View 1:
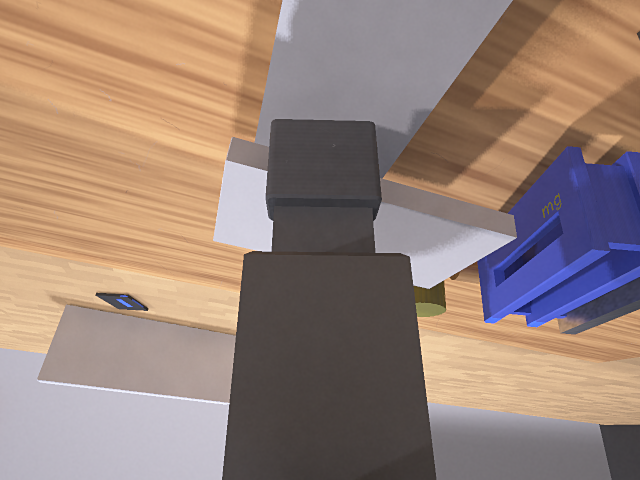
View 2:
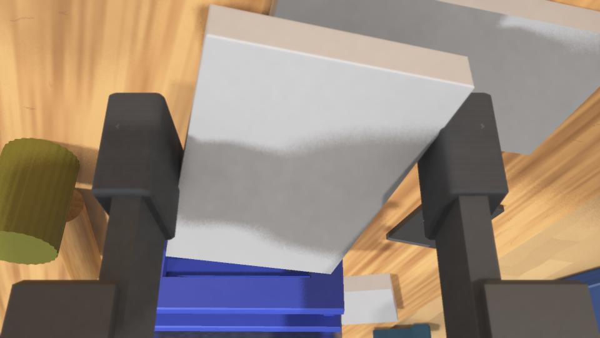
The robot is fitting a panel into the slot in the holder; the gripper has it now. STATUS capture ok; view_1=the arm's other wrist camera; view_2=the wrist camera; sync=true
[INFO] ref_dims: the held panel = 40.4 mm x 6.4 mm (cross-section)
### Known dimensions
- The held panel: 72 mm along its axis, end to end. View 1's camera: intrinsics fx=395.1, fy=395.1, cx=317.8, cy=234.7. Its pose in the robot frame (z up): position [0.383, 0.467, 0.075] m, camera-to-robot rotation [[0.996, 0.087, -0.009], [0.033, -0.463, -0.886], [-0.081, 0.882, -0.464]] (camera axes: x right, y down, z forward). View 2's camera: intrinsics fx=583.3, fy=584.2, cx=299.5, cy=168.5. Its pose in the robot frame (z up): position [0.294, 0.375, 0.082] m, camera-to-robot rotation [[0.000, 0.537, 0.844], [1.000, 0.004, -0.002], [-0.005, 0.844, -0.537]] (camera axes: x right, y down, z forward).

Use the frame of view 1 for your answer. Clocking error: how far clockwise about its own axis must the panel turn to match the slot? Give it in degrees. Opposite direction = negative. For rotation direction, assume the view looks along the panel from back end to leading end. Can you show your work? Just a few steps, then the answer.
Across its leading end, its midline runs from (465,247) to (467,267)
Matched to the slot, that would run from (465,247) to (467,267)
So it's rolled about 0°
Answer: 0
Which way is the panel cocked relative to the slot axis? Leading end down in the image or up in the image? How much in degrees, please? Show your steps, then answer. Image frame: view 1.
Leading end at (466,257)
50 mm back along its center line: (302,216)
If it were straight, that would be at (295,242)
The difference has a component of 25.0 px up in the image
At about 3.58 px/mm, that's 25.0 / 3.58 = 7.0 mm
Its back end leans asin(7.0 / 50) = 8° that way, so its leading end points down in the image
Answer: 8 deg down
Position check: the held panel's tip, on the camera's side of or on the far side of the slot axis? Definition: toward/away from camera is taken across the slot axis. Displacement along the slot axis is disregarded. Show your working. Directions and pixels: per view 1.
View 1: leading end at (466,257), slot at (522,254)
View 2: leading end at (251,253), slot at (237,265)
Let g be the gap along the axis, d the offset away from view 1's camera, and s the offset downward in view 1
s ≈ 2.3 mm
In view 1 it looks 14.6 mm out along the axis: 0.89 g + 0.45 d = 14.6
In view 2 it looks 3.9 mm across the axis (right is positive): -0.74 d - 0.67 s = 3.9
Solving: g = 20.1 mm, d = -7.4 mm
Answer: camera's side
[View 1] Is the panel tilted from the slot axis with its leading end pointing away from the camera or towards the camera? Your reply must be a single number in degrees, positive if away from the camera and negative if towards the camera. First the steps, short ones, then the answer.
If it were straight, the panel would be seen about 70° from end-on
It's seen about 57° from end-on
Its back end leans 70 - 57 = 13° towards the camera, so its leading end points away from the camera
Answer: 13
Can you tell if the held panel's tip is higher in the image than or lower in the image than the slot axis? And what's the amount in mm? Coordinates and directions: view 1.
2.3 mm lower
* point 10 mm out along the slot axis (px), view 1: (490,251)
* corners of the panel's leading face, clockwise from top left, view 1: (429,271), (514,215), (517,237), (429,288)
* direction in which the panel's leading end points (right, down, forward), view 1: [0.95, 0.23, 0.21]
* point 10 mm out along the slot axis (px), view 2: (233,250)
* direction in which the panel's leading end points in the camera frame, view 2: [-0.26, 0.54, 0.80]
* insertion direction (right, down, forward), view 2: [0.00, 0.54, 0.84]
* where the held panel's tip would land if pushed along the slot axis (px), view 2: (256,284)
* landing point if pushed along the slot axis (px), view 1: (535,263)
